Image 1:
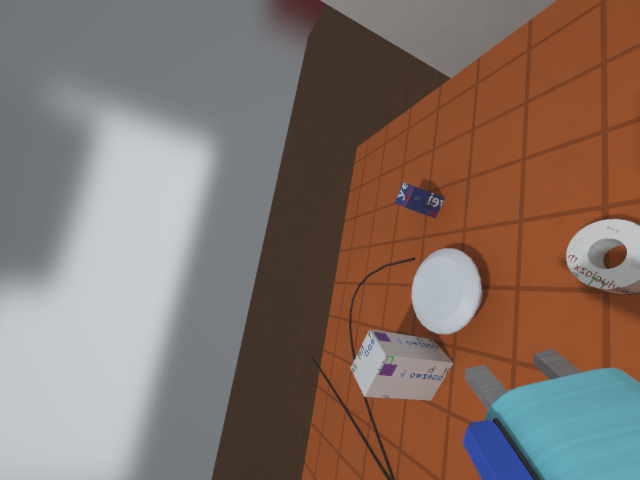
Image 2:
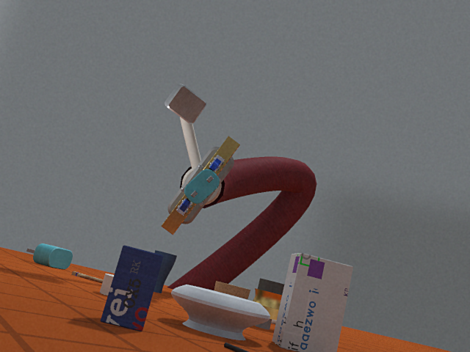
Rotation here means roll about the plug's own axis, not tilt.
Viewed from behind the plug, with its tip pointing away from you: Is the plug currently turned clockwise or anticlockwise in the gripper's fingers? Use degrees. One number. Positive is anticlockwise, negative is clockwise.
10
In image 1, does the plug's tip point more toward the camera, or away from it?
Away
